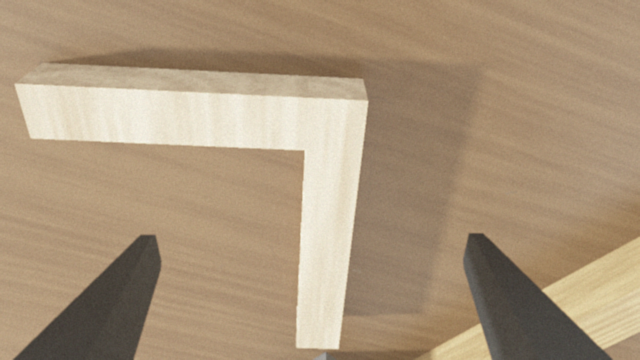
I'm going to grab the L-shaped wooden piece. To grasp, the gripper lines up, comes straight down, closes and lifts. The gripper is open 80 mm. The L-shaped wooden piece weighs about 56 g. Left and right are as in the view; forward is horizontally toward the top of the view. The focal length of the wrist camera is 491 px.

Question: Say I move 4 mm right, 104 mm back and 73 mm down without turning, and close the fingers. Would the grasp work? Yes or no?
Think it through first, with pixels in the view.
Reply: Open fingertips: [241, 310] and [401, 309]
Their height above the table: 5 mm
Way in: clear.
The fingers overlap it by 15 mm from their tips.
Width at the pads: 20 mm
Once gripped, the pads press on it head-on.
Weight: about 56 g
Center of mass: [266, 182], 83 mm horizontally from the middle of where it's gripped
The pads can hold that.
Answer: Yes

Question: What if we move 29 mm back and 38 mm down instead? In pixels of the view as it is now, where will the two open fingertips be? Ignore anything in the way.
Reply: [201, 238] and [424, 237]

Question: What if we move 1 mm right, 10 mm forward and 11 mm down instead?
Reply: [165, 192] and [464, 191]

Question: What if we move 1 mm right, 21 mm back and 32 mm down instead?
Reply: [196, 232] and [433, 231]

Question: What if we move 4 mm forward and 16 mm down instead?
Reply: [171, 198] and [452, 197]

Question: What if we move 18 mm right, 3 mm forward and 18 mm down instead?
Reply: [236, 198] and [513, 197]
